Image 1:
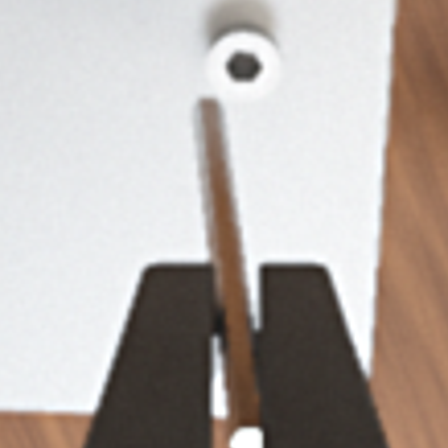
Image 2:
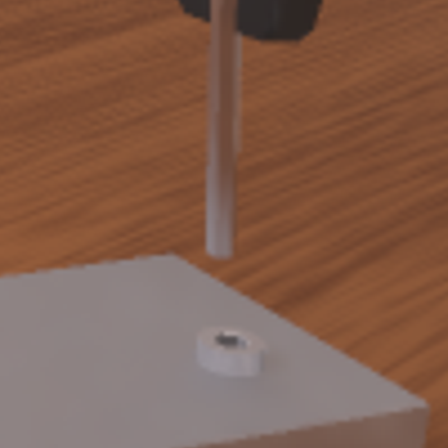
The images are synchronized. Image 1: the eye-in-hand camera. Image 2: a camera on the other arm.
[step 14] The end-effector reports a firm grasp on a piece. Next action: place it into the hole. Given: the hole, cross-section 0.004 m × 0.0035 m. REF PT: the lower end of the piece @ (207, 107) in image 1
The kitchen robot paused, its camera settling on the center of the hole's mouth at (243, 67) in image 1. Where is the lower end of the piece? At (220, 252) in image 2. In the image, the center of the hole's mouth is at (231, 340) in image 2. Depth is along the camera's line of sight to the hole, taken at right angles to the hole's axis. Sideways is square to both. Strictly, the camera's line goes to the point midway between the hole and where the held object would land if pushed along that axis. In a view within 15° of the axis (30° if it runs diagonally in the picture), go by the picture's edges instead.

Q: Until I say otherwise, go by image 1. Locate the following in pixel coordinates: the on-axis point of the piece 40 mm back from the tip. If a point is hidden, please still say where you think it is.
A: (245, 407)

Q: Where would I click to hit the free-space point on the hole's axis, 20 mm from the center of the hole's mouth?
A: (243, 159)

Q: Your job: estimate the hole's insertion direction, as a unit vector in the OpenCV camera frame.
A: [0.00, -0.32, 0.95]

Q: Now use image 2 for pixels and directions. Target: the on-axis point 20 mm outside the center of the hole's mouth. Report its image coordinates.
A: (251, 174)

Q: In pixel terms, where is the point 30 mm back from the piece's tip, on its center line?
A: (226, 12)

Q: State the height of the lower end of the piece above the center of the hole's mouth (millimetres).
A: 9 mm

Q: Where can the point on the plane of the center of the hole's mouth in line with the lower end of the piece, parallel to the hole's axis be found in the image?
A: (212, 328)

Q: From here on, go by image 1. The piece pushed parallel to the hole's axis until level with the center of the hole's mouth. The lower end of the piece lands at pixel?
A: (208, 65)

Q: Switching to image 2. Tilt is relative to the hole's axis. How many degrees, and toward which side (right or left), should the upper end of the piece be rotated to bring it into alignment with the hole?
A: 4° to the right

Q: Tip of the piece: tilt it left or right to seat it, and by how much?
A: Left by 4°

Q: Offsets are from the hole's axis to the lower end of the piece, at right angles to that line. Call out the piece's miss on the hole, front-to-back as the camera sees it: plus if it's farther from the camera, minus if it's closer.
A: +3 mm

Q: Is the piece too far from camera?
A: Yes

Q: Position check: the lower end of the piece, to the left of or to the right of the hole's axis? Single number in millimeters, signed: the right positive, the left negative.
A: -2

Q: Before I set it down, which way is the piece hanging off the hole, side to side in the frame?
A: Left

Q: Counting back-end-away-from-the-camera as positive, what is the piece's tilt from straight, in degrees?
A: -11 degrees

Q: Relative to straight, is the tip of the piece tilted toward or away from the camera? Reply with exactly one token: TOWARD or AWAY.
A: AWAY

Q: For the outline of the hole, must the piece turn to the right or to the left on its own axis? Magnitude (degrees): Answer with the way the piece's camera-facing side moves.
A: Hard to tell from this view: probably between 20° left and 11° right. I'd look again from closer, or from another side.
